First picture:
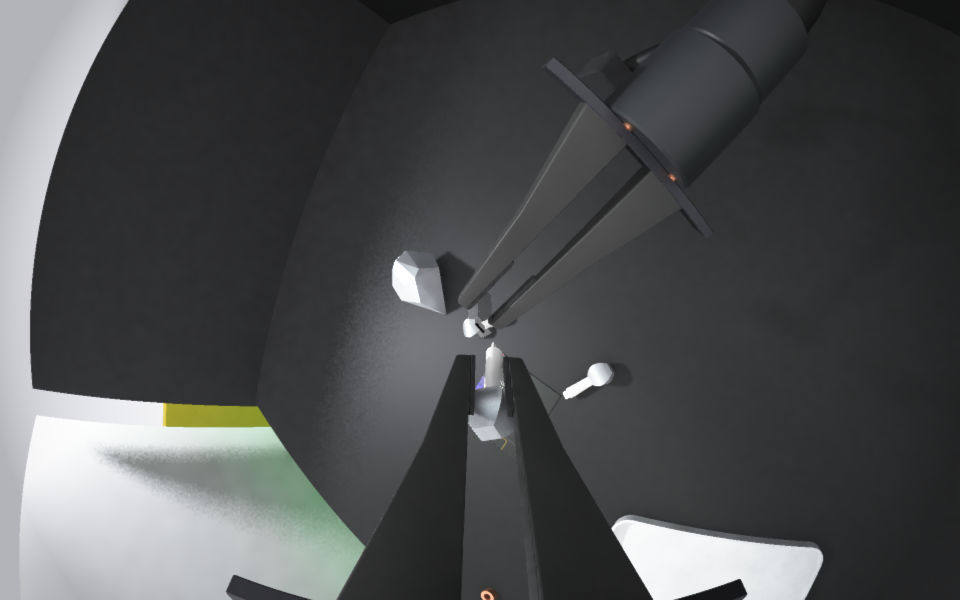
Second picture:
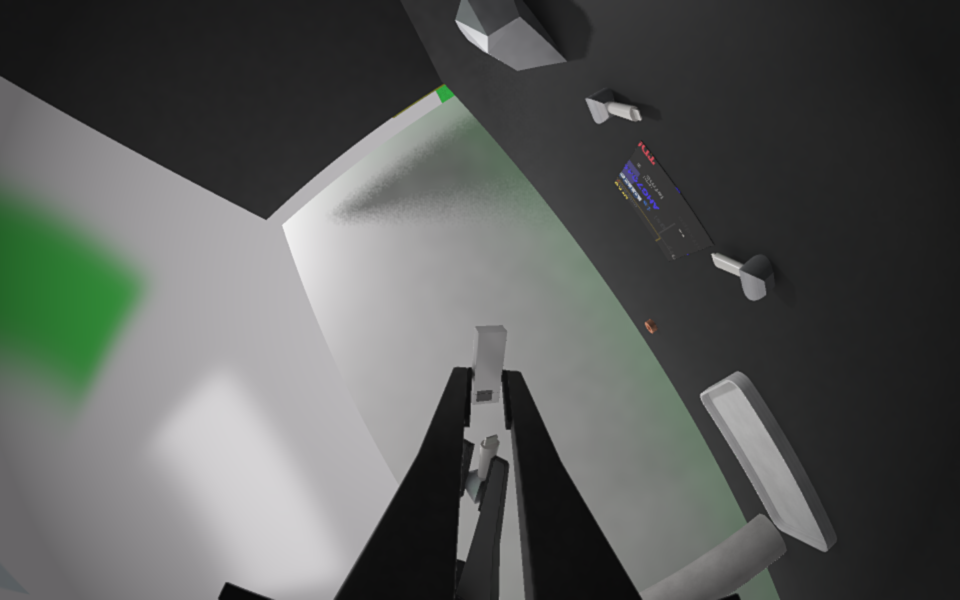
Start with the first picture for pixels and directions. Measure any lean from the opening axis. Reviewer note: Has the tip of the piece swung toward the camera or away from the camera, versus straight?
The tip has swung 3° toward the camera.

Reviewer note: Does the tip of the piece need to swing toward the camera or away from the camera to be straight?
The tip needs to swing 3° away from the camera.

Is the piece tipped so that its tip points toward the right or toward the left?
Its tip points toward the right.

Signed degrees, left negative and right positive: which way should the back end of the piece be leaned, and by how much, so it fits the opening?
+4°

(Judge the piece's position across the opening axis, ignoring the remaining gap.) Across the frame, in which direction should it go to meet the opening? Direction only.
left

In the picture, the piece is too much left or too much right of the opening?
Too much right

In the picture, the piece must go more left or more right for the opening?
More left

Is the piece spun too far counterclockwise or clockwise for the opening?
Clockwise

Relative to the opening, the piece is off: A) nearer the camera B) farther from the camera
A

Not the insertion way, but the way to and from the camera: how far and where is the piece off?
1.5 mm too close to the camera

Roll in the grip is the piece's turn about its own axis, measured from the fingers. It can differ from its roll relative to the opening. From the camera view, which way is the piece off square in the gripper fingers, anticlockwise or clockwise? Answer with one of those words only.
anticlockwise
